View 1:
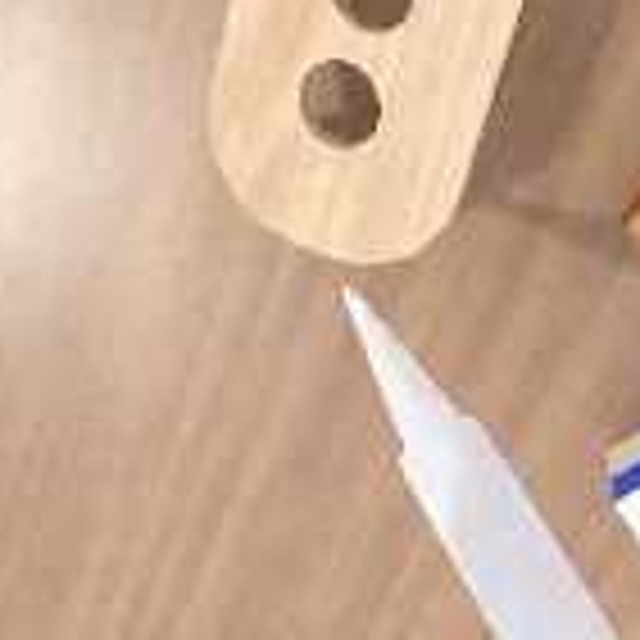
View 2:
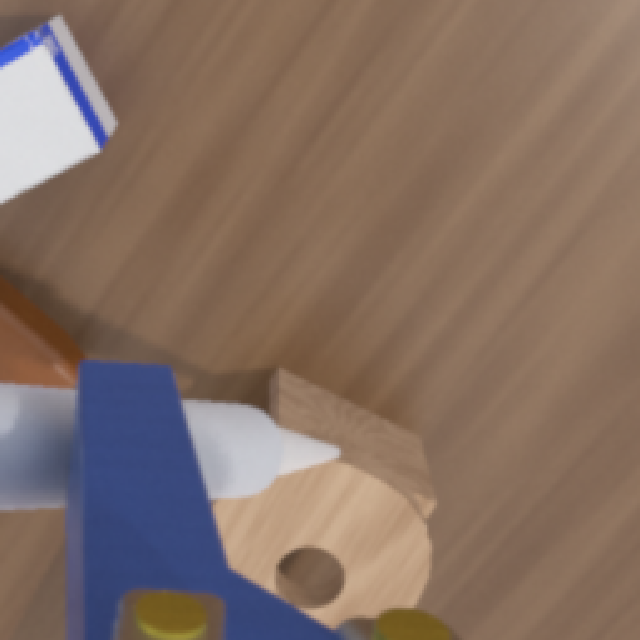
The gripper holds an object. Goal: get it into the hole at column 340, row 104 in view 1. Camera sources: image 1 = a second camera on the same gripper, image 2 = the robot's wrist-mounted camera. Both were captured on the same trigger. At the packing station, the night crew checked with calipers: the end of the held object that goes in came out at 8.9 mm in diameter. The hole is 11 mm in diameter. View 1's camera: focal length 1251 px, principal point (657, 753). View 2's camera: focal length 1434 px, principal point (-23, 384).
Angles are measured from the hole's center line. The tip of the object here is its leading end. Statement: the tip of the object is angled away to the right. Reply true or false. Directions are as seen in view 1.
false
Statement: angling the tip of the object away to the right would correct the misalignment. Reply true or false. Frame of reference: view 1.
true
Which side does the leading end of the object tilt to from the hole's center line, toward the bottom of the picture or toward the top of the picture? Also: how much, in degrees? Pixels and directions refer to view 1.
Up, 19°
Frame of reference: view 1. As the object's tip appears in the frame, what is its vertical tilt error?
Tip tilted up
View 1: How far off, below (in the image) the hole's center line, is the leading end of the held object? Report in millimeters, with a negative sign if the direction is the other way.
+24
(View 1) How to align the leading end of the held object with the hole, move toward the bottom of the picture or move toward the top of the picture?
Up
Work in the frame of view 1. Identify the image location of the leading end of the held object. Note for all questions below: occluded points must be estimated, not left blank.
(349, 292)
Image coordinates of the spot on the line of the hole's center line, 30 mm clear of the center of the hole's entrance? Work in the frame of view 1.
(310, 139)
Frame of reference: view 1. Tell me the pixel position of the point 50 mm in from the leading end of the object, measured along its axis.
(481, 513)
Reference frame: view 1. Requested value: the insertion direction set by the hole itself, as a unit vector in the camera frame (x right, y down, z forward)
[-0.09, -0.56, 0.82]
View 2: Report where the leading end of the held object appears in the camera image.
(334, 452)
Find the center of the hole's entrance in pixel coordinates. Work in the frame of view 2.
(309, 577)
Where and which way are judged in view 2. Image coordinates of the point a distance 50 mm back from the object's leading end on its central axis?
(199, 449)
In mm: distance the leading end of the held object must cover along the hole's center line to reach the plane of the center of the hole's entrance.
5 mm
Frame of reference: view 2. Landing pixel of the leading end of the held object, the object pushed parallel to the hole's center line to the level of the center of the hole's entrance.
(333, 440)
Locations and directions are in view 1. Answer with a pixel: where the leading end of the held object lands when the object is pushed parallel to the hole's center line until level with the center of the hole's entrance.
(352, 284)
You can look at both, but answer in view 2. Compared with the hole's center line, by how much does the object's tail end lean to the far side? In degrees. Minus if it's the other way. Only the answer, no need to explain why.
-23
